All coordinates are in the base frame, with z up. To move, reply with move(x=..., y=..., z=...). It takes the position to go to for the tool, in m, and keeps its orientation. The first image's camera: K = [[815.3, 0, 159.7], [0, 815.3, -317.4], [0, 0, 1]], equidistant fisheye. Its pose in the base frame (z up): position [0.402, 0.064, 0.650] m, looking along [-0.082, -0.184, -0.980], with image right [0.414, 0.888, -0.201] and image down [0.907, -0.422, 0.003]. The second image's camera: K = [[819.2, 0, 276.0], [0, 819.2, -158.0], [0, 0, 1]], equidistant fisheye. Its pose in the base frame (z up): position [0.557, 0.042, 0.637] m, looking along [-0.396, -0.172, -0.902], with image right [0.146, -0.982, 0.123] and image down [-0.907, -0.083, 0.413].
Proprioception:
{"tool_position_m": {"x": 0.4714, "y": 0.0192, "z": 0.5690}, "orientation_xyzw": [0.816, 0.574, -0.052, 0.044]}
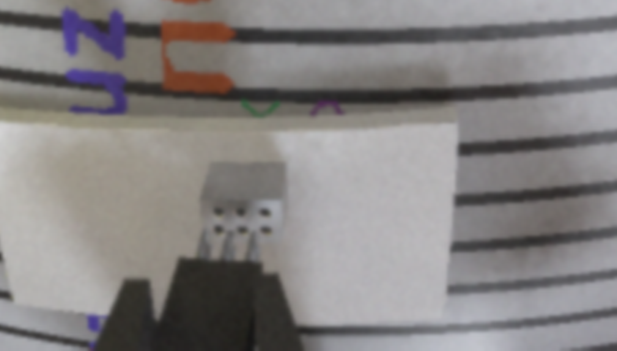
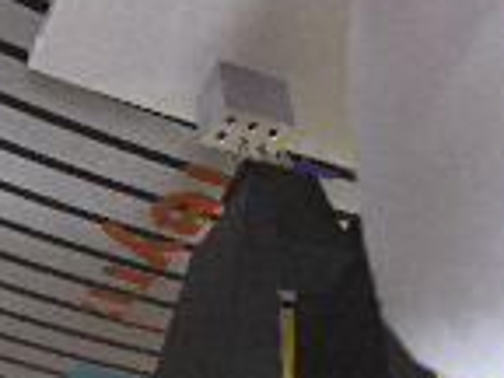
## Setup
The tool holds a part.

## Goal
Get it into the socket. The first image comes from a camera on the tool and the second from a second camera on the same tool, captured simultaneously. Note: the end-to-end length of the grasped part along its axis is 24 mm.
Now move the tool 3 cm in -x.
move(x=0.4414, y=0.0192, z=0.5690)

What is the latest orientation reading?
[0.816, 0.574, -0.052, 0.044]

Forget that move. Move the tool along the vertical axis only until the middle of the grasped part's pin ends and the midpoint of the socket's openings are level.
move(x=0.4714, y=0.0192, z=0.5646)
